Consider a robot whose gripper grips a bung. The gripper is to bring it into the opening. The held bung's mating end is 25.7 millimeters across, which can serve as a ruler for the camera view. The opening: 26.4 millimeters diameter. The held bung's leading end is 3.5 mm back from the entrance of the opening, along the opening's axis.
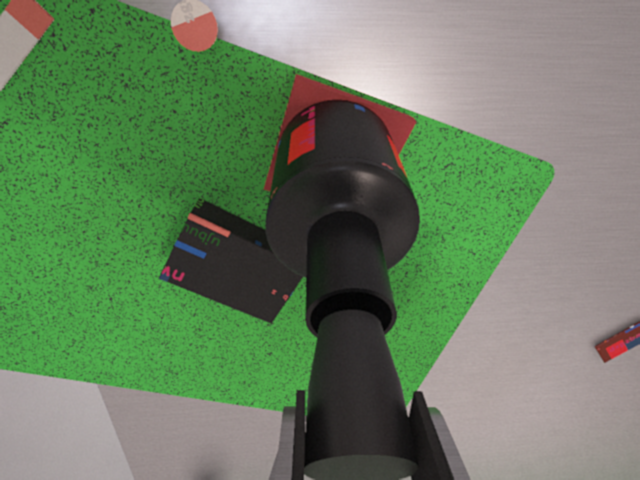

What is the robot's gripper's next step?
Tilt the bung's tail end 5° toward the viewer, pivoting on its tip. Move the bung 0.6 mm to the right. Then guide it straight in.
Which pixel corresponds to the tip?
(349, 327)
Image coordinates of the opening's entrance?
(351, 319)
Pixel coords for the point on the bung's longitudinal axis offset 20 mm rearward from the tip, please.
(354, 391)
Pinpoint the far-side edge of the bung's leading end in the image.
(351, 343)
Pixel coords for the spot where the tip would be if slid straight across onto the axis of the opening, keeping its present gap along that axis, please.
(351, 328)
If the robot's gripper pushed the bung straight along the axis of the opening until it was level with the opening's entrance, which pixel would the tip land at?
(349, 318)
